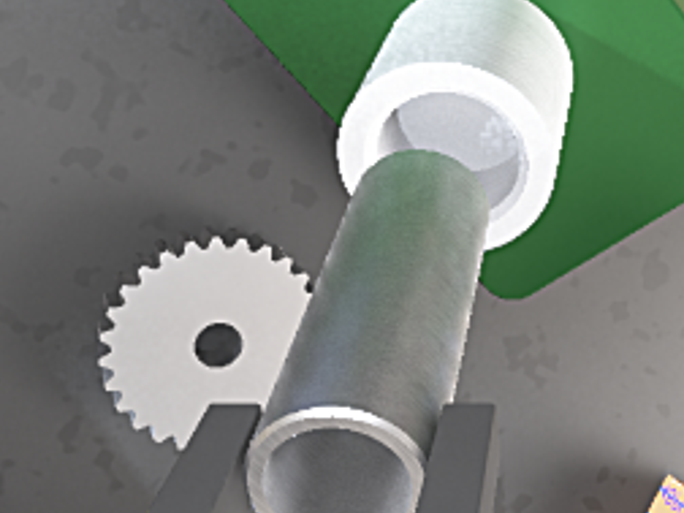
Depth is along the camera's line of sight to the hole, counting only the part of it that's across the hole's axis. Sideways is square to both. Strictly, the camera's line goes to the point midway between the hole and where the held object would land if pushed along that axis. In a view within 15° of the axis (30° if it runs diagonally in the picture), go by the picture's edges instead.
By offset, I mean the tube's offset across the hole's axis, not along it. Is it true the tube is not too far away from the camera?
Yes

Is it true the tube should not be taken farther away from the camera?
No

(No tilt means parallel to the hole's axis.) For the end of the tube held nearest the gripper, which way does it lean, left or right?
right

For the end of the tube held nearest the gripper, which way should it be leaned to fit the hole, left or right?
left
